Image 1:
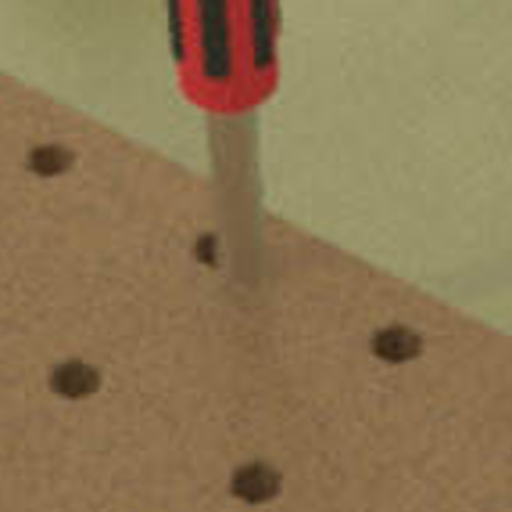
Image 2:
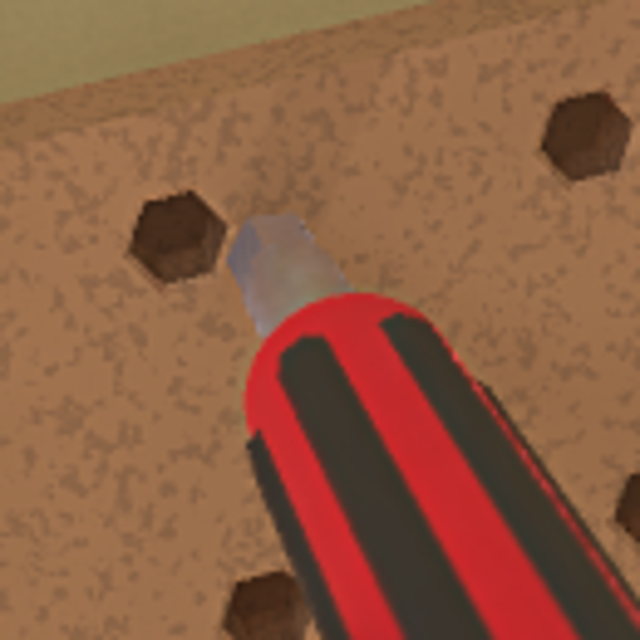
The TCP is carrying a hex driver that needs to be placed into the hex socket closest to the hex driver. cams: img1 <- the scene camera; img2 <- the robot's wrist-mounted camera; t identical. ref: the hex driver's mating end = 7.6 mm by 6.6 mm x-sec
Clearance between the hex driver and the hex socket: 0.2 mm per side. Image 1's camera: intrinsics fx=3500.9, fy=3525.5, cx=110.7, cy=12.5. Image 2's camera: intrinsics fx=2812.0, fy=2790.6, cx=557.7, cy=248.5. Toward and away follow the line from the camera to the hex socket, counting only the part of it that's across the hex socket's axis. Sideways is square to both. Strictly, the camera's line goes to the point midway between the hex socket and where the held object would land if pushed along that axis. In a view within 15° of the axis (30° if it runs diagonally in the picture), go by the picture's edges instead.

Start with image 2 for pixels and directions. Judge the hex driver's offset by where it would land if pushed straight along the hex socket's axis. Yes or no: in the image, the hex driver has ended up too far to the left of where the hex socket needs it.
No

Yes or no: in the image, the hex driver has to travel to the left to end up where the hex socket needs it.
Yes

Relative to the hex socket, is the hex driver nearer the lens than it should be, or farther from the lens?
Farther

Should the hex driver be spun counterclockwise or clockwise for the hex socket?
Counterclockwise

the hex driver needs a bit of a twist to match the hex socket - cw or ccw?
ccw
